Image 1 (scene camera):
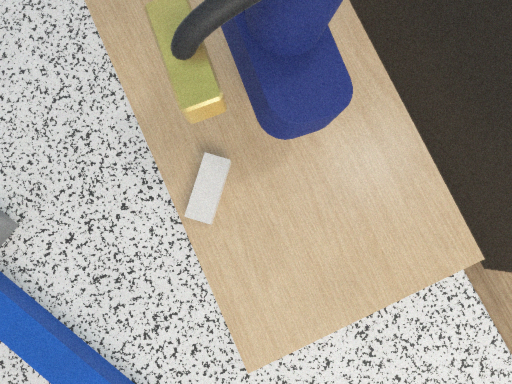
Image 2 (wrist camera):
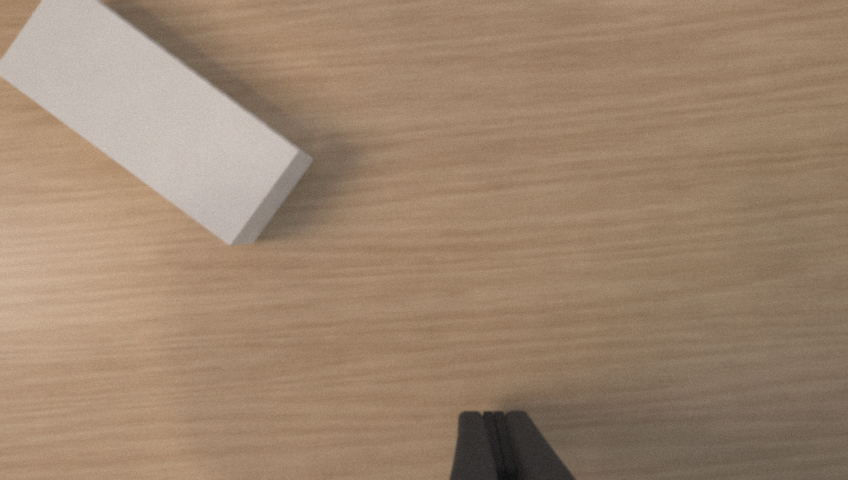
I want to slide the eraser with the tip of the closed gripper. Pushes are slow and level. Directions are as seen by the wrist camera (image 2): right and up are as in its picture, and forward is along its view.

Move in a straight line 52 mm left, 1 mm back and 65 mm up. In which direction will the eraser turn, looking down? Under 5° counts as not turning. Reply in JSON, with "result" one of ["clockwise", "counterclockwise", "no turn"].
{"result": "counterclockwise"}
